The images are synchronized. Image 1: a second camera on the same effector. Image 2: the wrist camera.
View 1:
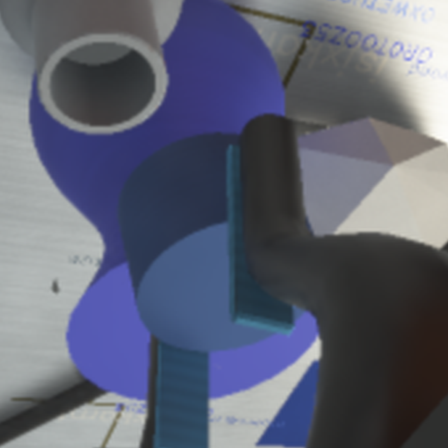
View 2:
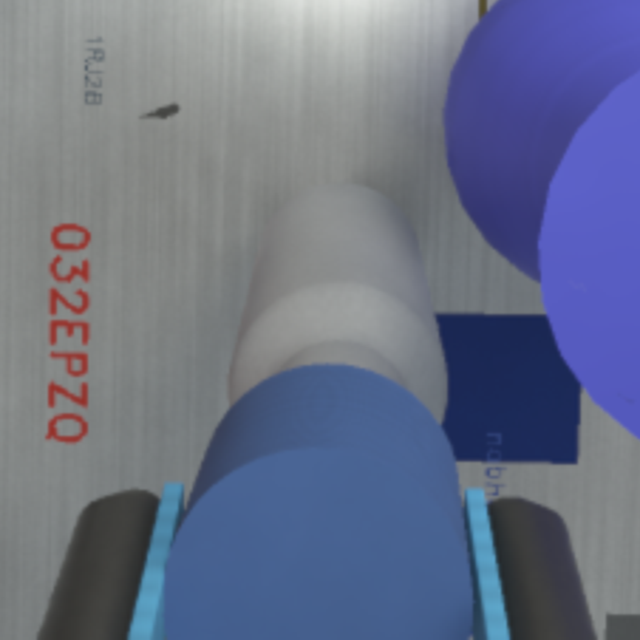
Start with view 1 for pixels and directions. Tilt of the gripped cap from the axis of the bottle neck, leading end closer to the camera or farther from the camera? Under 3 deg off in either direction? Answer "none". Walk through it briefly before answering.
Leading end at [205, 200]
10 mm back along its center line: [222, 255]
If it were straight, that would be at [217, 258]
The difference has a component of 1.5 px closer to the camera
At about 5.35 px/mm, that's 1.5 / 5.35 = 0.3 mm
Its tail end leans asin(0.3 / 10) = 2° that way, so its leading end points farther from the camera
Final answer: none
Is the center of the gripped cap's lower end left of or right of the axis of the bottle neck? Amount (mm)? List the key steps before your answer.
Leading end at [205, 200], bottle neck at [103, 85]
Gap along the axis ≈ 21.4 mm
Pushed straight on, it lands at [182, 95]
Its miss has a component of 76.2 px right
Scale that way ≈ 7.1 px/mm
Offset = 76.2 / 7.1 = 10.7 mm
Final answer: Right, 10.7 mm
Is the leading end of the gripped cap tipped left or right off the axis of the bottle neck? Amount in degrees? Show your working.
Leading end at [205, 200]
10 mm back along its center line: [222, 255]
If it were straight, that would be at [217, 258]
The difference has a component of 4.6 px right
At about 8.16 px/mm, that's 4.6 / 8.16 = 0.6 mm
Its tail end leans asin(0.6 / 10) = 3° that way, so its leading end points left
Final answer: Left, 3 deg
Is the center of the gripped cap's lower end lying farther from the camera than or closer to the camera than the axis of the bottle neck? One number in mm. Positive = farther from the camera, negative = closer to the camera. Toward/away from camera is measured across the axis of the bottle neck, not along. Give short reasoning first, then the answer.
View 1: leading end at [205, 200], bottle neck at [103, 85]
View 2: leading end at [329, 490], bottle neck at [337, 481]
Let g be the gap along the axis, d the offset away from view 1's camera, and s the offset to the right in view 1
s ≈ 10.7 mm
In view 1 it looks 16.0 mm out along the axis: 0.62 g + 0.78 d - 0.05 s = 16.0
In view 2 it looks 0.7 mm out along the axis: 0.5 g - 0.35 d - 0.79 s = 0.7
Solving: g = 21.3 mm, d = 4.3 mm
Final answer: 4.3
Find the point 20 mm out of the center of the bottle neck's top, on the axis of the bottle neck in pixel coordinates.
[116, 185]
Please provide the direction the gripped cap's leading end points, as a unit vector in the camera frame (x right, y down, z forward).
[-0.23, -0.72, 0.66]
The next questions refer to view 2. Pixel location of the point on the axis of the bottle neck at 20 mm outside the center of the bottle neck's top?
[336, 604]
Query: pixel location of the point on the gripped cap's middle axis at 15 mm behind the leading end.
[317, 596]
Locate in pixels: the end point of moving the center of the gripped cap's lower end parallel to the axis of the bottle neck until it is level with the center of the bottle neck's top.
[331, 379]
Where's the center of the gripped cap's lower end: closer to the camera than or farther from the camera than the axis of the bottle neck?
Closer
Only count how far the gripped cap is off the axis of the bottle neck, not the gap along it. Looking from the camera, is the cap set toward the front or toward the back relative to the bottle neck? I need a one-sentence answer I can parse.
It is set toward the front.
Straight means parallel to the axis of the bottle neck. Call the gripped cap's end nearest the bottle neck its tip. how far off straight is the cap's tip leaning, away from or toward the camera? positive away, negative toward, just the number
+2°
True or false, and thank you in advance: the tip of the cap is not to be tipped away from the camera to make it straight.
True
